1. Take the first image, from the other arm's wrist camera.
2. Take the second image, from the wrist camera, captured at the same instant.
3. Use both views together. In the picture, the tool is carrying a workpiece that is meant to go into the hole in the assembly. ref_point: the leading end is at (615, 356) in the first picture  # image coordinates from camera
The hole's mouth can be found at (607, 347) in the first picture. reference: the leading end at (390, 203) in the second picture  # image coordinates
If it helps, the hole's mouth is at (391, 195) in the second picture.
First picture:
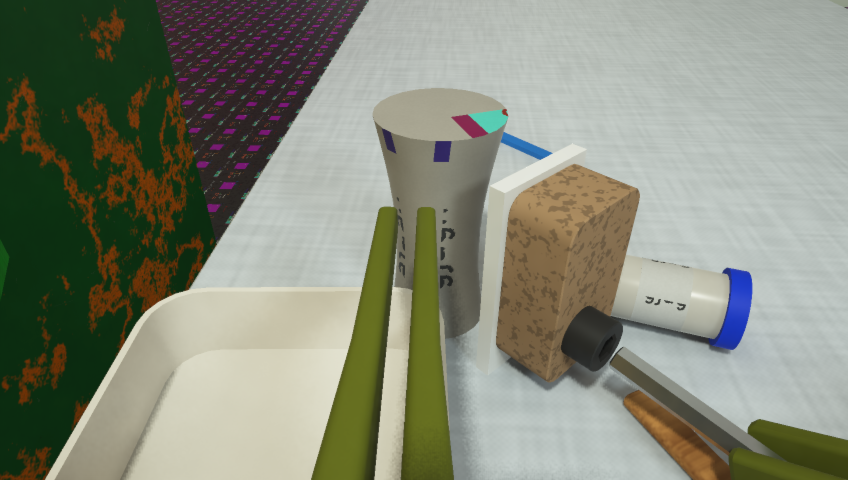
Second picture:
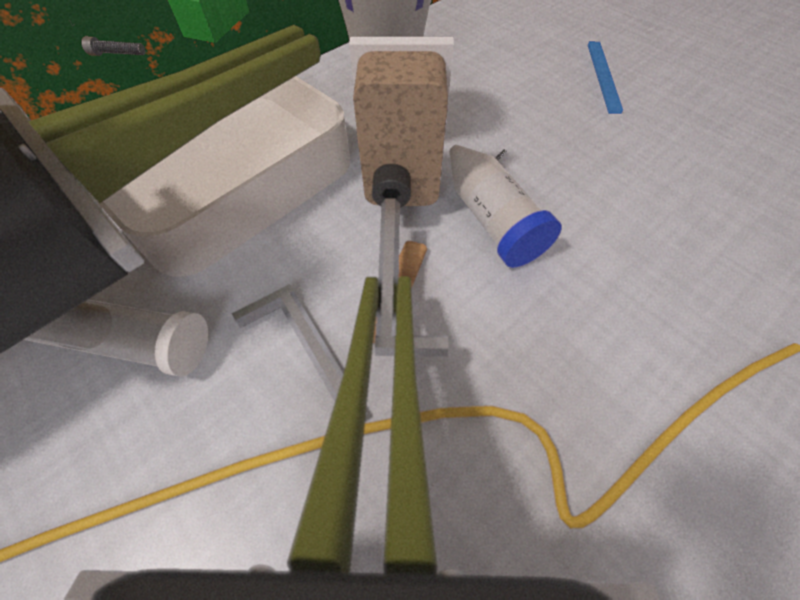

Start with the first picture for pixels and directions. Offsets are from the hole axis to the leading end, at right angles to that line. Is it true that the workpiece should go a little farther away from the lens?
No

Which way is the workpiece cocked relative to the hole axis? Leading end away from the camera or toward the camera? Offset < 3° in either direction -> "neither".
toward

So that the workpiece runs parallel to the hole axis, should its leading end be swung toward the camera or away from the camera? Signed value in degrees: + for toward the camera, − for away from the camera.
-5

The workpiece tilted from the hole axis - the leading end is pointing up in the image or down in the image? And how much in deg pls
5° up

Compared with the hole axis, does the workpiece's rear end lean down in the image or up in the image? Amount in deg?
5° down
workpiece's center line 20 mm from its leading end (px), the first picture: (669, 395)
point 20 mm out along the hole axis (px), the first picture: (662, 381)
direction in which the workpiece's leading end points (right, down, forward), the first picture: [-0.68, -0.51, 0.52]
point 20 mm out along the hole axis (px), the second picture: (389, 227)
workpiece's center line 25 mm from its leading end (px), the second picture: (389, 247)
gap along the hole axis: 3.5 mm
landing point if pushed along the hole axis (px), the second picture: (391, 197)
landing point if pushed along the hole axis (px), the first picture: (606, 351)
